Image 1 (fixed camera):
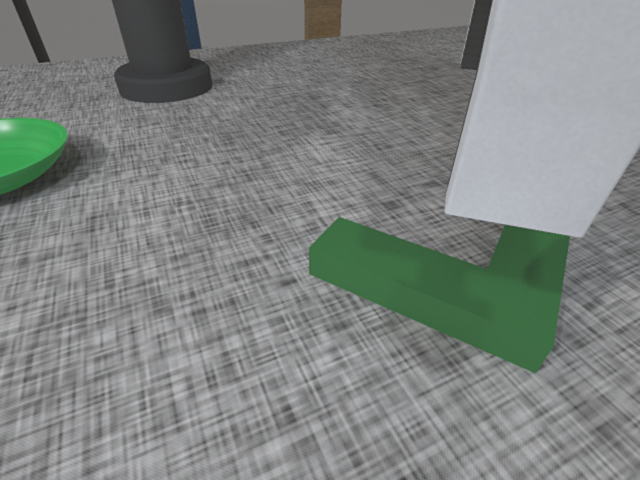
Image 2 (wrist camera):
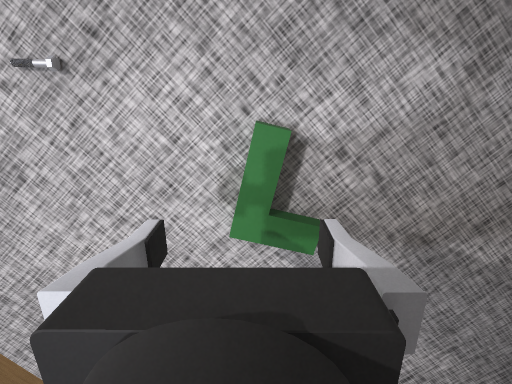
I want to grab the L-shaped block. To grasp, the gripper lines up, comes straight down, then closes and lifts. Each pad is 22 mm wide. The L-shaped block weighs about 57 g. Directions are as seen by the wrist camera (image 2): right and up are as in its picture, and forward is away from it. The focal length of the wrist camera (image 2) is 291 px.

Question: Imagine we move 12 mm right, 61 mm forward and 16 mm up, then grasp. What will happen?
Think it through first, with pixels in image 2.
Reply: Open fingertips: (204, 204) and (316, 204)
Their height above the table: 22 mm
Way in: clear.
Between the pads: nothing. They close 6 mm short of it.
Answer: The fingers miss it, and close on air.

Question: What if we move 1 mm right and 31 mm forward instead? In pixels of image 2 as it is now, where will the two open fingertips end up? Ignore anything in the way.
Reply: (181, 229) and (310, 229)

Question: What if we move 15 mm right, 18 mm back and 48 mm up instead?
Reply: (184, 148) and (355, 147)
